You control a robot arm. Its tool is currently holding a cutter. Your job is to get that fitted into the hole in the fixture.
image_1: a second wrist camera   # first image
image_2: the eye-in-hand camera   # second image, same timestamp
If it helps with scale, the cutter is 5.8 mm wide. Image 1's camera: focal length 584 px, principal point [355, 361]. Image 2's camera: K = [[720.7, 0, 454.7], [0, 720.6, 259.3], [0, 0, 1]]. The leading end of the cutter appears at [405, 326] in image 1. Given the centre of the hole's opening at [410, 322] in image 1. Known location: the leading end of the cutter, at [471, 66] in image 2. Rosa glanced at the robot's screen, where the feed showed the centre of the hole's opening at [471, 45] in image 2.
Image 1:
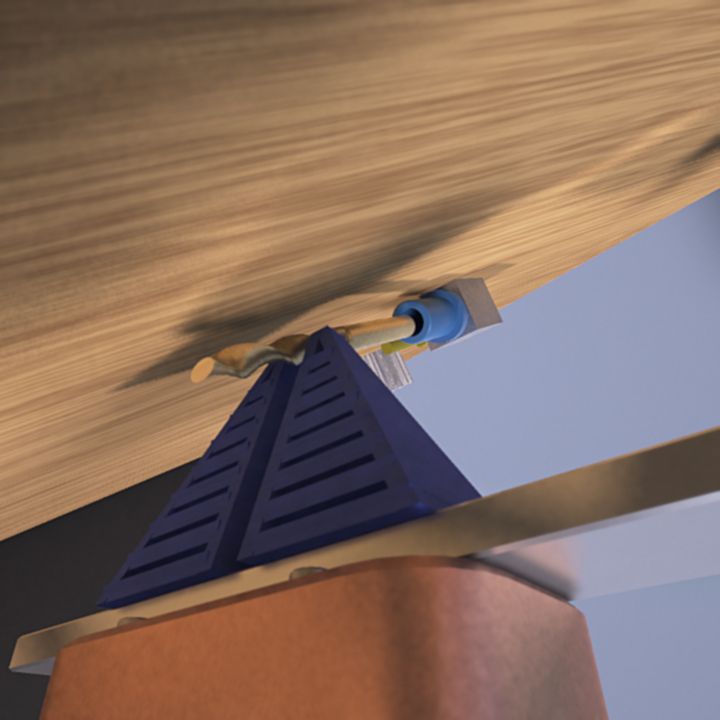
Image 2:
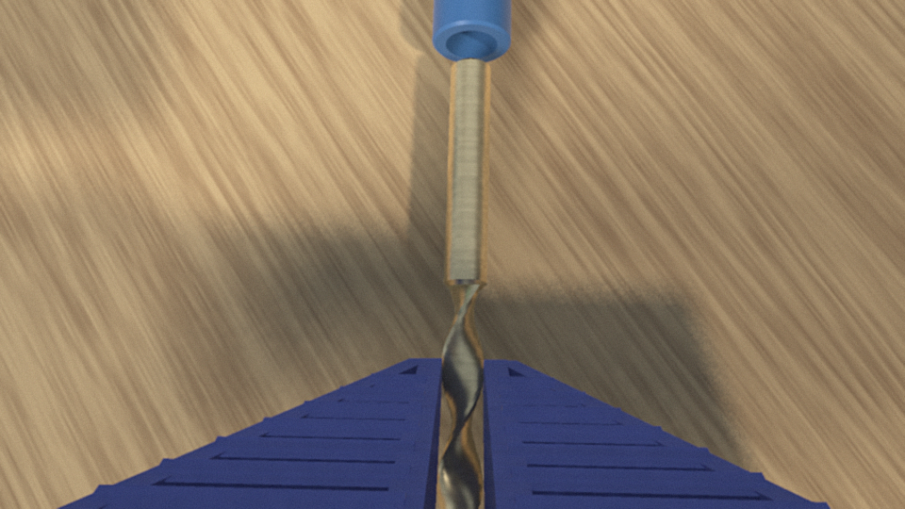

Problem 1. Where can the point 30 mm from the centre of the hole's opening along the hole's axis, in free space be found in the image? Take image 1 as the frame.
[353, 333]
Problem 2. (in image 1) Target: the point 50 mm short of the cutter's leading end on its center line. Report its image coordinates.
[292, 350]
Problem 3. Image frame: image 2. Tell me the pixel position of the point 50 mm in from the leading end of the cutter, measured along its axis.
[461, 417]
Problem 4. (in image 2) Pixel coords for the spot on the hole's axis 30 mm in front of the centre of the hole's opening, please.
[467, 240]
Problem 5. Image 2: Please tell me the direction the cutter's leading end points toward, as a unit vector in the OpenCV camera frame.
[0.03, -0.97, 0.26]
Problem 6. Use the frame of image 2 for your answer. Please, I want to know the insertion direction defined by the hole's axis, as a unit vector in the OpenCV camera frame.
[0.03, -0.97, 0.25]
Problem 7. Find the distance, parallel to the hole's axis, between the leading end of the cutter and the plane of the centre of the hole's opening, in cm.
0.4 cm
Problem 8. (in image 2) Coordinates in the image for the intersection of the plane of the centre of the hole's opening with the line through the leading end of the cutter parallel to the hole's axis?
[471, 42]
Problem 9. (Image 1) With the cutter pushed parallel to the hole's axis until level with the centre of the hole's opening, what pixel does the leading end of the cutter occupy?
[411, 324]
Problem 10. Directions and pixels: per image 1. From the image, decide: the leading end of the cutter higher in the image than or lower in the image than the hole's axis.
Lower
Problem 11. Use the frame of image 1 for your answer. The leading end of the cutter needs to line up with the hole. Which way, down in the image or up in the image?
Up
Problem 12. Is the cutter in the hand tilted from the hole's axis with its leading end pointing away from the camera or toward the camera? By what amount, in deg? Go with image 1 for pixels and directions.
Away, 0.3°
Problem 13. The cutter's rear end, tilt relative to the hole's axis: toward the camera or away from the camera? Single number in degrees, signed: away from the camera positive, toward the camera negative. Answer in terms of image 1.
-0.3
